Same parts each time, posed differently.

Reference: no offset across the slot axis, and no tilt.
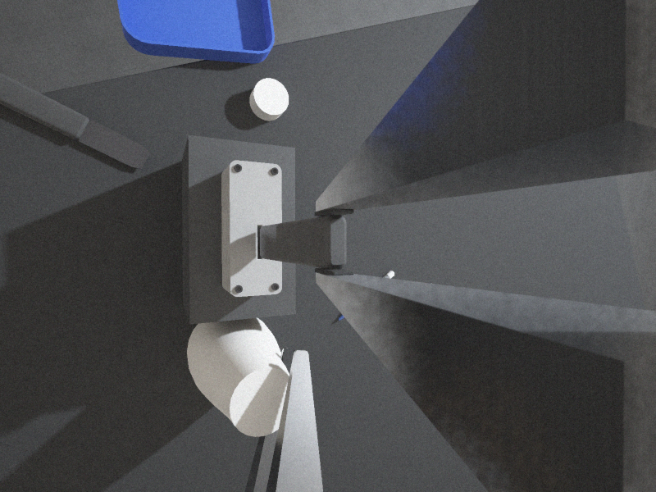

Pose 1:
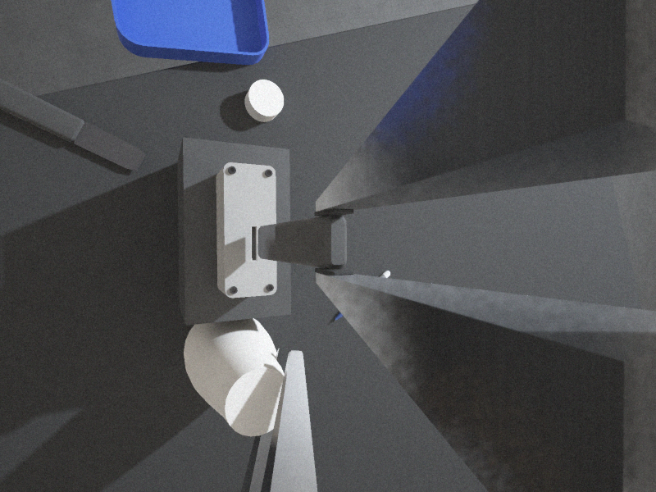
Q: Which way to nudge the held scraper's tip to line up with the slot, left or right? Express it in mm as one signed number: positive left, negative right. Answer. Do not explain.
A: 2

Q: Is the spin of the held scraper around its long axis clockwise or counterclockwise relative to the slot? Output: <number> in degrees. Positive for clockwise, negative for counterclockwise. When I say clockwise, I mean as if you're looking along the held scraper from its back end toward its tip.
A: 0

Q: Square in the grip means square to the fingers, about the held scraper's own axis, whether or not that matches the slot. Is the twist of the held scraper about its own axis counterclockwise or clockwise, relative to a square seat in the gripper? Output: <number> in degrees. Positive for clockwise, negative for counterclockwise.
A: 0

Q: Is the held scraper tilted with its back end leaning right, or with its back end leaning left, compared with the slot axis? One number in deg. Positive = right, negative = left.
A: 1

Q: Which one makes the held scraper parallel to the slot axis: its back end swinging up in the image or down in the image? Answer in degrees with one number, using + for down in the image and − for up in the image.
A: 0
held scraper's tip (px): [258, 242]

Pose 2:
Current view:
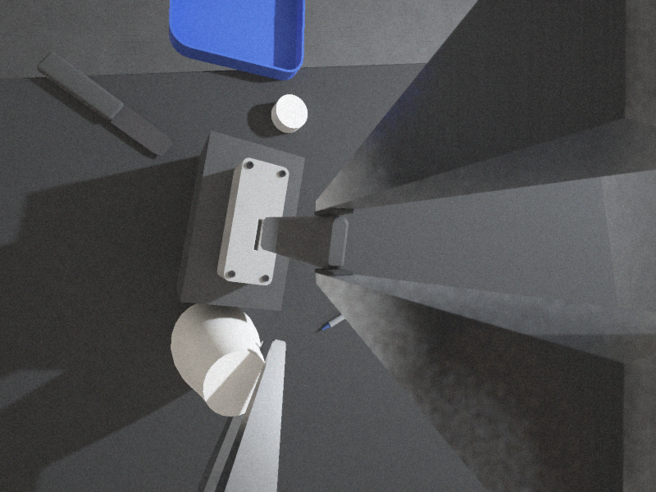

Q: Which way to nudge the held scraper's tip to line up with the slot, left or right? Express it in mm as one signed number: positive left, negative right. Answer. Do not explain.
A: -3

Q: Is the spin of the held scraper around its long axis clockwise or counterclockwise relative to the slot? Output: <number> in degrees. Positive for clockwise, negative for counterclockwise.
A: -4

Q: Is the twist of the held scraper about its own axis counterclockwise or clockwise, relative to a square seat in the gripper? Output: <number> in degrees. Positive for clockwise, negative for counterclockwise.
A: 6

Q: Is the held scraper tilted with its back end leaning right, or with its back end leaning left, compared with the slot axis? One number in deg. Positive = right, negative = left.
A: -1

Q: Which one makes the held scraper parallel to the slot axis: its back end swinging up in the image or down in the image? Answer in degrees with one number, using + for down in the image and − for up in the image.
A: -3
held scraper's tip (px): [262, 232]

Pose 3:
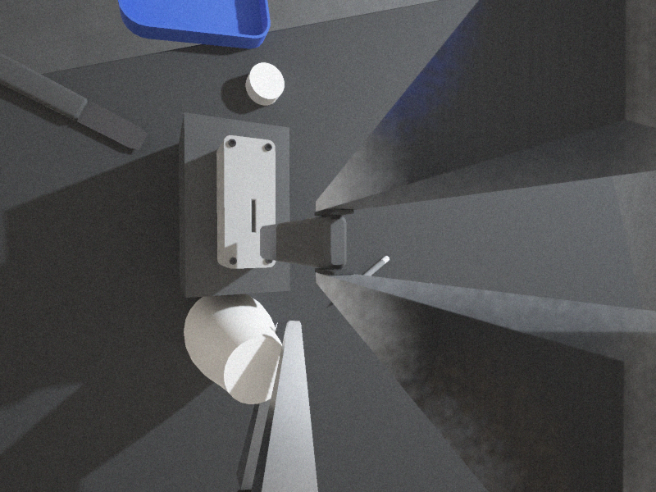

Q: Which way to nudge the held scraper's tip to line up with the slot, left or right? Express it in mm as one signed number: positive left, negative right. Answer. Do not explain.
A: 2

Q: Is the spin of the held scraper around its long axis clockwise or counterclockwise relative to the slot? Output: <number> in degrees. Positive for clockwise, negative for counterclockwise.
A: 0

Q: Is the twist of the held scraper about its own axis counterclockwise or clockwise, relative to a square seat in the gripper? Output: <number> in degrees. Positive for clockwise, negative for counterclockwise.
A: 0

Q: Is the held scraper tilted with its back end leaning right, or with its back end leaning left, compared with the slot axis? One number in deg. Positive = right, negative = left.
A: 0

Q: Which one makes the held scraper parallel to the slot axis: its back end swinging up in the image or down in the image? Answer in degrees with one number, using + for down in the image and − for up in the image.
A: 0
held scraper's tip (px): [260, 242]

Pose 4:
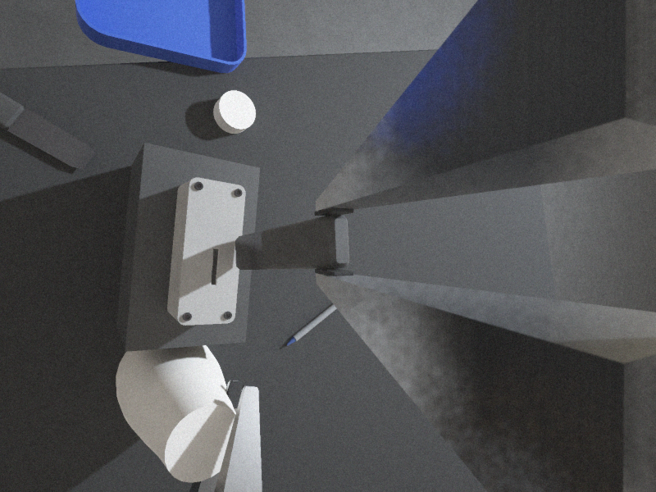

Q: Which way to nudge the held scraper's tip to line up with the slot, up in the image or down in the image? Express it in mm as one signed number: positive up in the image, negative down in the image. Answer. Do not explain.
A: -11

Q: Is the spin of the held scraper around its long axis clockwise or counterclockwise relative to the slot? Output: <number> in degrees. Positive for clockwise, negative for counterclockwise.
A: -5

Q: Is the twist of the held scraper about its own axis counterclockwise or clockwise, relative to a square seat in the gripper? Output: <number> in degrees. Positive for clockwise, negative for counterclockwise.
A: 0

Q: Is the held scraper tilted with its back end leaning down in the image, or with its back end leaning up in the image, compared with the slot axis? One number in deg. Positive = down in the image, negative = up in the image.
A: -5
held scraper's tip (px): [236, 253]

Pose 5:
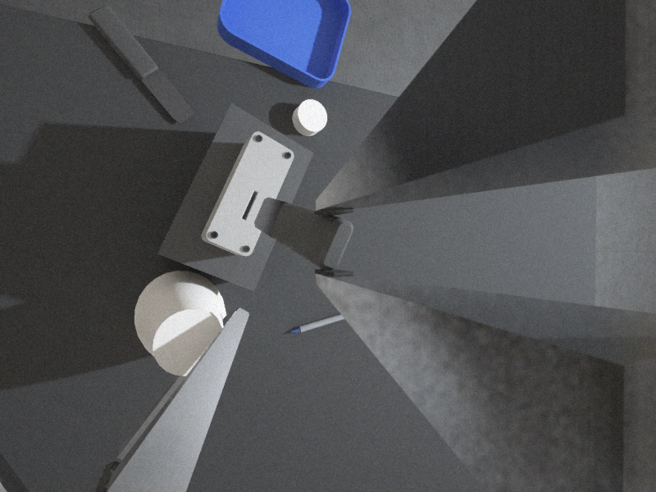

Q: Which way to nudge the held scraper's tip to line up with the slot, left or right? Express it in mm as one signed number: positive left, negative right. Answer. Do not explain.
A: -1

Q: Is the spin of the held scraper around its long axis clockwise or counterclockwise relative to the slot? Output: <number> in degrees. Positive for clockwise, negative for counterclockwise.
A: -3

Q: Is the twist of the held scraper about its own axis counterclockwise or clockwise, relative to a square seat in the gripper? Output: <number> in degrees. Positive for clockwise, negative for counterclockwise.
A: 21

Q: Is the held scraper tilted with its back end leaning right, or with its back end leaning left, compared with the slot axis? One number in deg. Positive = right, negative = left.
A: 1

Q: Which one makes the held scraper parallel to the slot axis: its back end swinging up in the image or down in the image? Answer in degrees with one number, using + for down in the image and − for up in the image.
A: -11
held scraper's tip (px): [259, 211]

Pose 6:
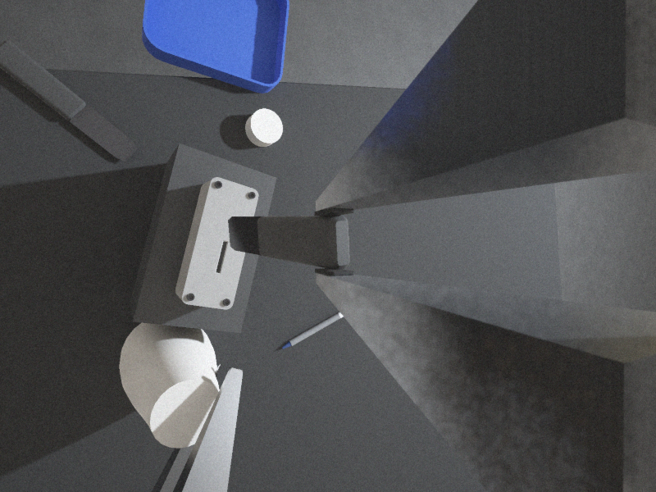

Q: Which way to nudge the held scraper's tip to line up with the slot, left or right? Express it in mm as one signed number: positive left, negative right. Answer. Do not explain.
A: -1

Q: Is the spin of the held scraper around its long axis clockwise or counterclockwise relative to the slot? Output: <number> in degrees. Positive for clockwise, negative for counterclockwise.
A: -19

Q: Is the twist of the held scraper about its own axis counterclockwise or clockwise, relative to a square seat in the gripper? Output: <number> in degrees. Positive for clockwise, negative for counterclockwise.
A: -6

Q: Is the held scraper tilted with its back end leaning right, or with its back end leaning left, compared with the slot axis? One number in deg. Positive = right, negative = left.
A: 7

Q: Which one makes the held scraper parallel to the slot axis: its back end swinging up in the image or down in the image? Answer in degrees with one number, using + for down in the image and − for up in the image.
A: -2
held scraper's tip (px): [229, 233]

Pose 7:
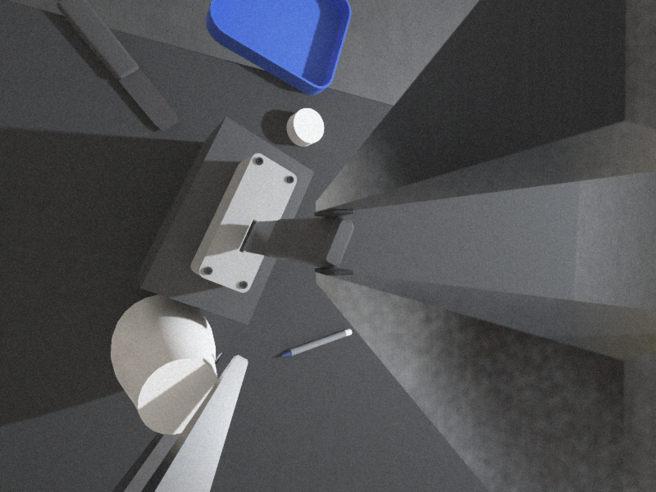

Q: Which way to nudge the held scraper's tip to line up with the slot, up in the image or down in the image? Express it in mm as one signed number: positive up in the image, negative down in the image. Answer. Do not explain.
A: 0

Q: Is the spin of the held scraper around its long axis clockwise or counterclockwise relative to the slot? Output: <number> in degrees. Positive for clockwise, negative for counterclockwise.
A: 0

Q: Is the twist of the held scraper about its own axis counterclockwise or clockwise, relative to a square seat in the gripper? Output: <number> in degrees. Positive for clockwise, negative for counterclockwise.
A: 25

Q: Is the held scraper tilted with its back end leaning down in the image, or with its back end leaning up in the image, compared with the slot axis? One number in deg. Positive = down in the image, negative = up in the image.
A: 0

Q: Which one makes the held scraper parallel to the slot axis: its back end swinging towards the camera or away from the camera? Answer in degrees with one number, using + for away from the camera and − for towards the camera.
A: 0
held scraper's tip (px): [249, 236]
